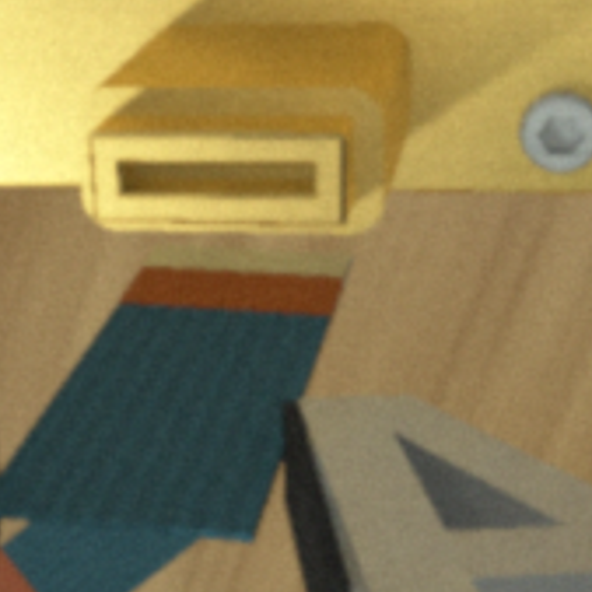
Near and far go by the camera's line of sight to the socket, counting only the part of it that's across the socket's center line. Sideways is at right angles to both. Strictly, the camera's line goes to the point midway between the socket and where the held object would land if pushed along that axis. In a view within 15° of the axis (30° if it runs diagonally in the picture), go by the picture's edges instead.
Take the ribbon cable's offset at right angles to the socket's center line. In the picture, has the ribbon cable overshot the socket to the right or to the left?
It has overshot to the right.
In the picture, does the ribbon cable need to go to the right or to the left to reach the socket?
It needs to go to the left.
